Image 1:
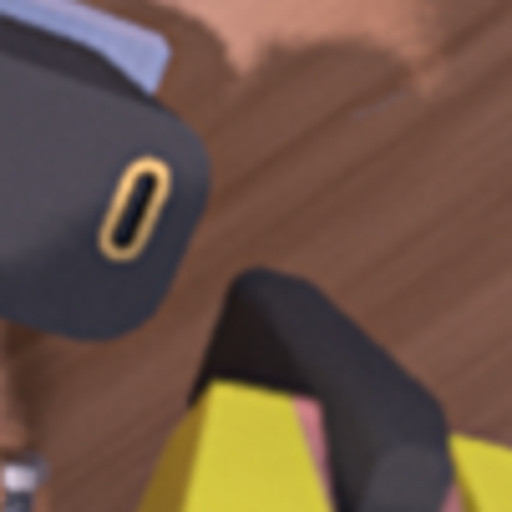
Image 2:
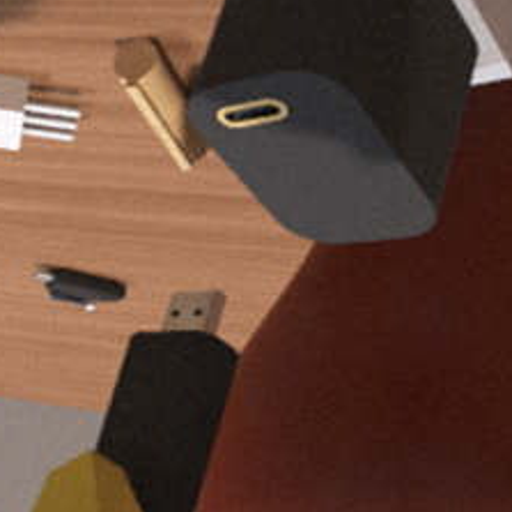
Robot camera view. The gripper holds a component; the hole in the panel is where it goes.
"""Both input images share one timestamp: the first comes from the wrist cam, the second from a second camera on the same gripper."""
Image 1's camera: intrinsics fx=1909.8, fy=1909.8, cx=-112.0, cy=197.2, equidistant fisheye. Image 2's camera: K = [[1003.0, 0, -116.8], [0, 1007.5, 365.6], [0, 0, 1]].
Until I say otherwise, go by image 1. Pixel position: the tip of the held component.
(227, 324)

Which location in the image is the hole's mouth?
(134, 209)

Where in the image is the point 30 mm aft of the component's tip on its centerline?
(351, 464)

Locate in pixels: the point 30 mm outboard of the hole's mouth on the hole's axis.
(239, 323)

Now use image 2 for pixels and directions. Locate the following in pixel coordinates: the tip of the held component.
(199, 294)

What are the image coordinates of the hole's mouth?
(251, 113)

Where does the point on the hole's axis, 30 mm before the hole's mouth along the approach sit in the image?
(190, 300)

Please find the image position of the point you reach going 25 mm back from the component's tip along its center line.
(145, 472)

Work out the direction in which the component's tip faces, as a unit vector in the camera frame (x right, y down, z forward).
[0.34, -0.92, 0.21]

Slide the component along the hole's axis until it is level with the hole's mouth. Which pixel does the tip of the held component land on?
(257, 114)

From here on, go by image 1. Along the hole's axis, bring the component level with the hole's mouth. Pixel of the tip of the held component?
(127, 215)

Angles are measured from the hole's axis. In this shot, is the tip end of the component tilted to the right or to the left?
It's tilted to the right.

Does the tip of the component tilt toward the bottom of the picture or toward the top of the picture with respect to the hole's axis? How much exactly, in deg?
Down, 3°

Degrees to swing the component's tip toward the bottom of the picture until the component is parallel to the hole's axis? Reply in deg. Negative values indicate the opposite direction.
-3

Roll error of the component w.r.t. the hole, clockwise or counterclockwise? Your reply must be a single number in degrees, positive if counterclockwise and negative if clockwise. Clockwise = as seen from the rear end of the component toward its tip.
+4

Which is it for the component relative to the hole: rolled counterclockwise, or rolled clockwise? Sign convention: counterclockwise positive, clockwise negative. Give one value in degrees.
+4

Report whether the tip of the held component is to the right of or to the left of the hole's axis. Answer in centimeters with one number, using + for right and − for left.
-0.1

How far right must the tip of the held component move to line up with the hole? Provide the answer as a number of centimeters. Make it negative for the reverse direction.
+0.1
